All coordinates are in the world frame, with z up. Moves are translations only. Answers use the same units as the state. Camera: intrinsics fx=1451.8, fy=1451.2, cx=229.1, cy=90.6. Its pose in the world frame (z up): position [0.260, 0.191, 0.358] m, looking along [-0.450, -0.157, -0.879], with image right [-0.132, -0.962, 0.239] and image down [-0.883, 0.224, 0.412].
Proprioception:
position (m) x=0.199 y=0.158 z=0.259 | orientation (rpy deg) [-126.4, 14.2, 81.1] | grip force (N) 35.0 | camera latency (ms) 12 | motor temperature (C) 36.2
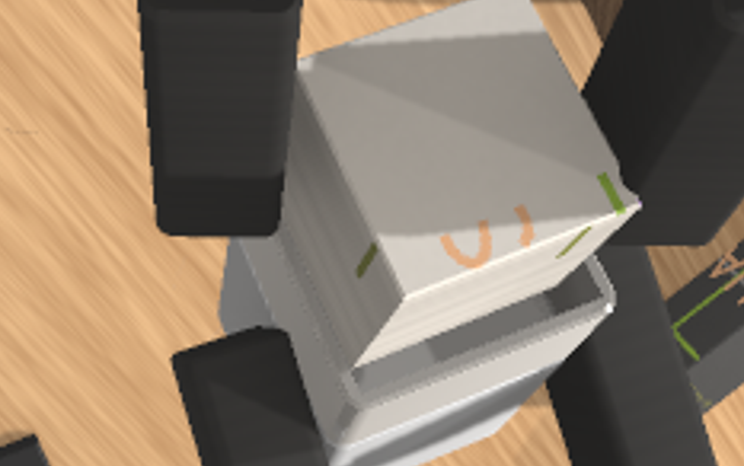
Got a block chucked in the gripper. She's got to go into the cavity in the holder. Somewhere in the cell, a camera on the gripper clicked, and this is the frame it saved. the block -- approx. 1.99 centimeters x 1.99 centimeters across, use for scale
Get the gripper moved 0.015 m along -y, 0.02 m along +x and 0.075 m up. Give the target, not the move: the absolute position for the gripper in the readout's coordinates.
x=0.219 y=0.143 z=0.334
